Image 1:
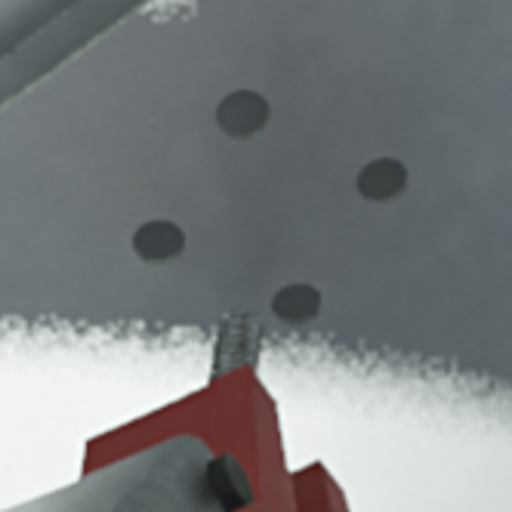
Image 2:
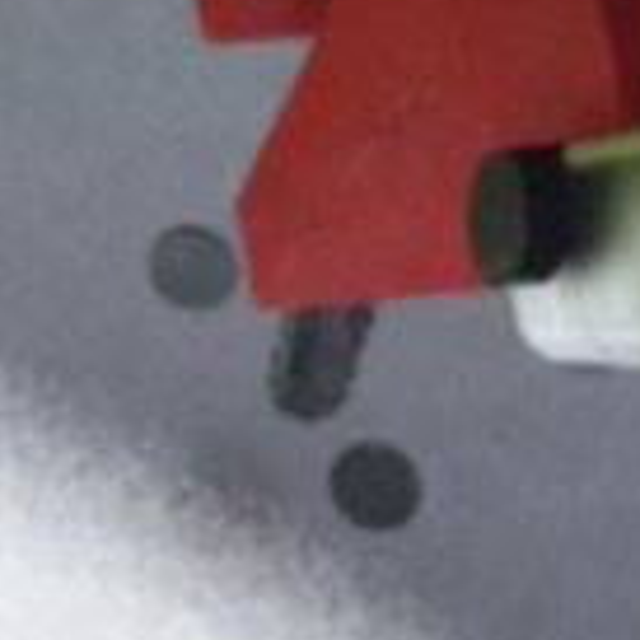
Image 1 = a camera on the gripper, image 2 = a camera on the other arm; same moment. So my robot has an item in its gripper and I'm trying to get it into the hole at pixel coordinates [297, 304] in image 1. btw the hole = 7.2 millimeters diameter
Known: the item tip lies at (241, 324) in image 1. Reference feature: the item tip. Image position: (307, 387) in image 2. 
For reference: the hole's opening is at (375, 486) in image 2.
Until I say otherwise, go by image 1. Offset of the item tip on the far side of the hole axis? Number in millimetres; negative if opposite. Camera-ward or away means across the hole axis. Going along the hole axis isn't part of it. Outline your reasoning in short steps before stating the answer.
Image 1: tip at (241, 324), hole at (297, 304)
Image 2: tip at (307, 387), hole at (375, 486)
Let g be the gap along the axis, d the offset away from image 1's camera, and s the offset to the right in image 1
s ≈ -7.8 mm
In image 1 it looks 1.0 mm out along the axis: 0.53 g + 0.84 d + 0.04 s = 1.0
In image 2 it looks 2.1 mm out along the axis: 0.45 g - 0.77 d + 0.44 s = 2.1
Solving: g = 7.2 mm, d = -3.0 mm
=> -3.0
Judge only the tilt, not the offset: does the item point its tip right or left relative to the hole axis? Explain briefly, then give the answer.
Tip at (241, 324)
10 mm back along its center line: (234, 365)
If it were straight, that would be at (246, 365)
The difference has a component of 12.3 px left
At about 8.12 px/mm, that's 12.3 / 8.12 = 1.5 mm
Its back end leans asin(1.5 / 10) = 9° that way, so its tip points right
=> right
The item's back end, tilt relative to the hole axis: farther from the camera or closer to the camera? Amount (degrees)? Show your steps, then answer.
If it were straight, the item would be seen about 33° from end-on
It's seen about 32° from end-on
Its back end leans 33 - 32 = 1° closer to the camera, so its tip points farther from the camera
=> closer, 1°
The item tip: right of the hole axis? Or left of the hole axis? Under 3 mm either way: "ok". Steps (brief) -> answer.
Tip at (241, 324), hole at (297, 304)
Gap along the axis ≈ 7.1 mm
Pushed straight in, it lands at (237, 298)
Its miss has a component of 57.5 px left
Scale that way ≈ 7.35 px/mm
Offset = 57.5 / 7.35 = 7.8 mm
=> left
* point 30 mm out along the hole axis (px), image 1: (325, 431)
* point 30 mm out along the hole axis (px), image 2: (533, 310)
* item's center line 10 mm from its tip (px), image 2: (327, 318)
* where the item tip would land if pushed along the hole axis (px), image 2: (281, 424)
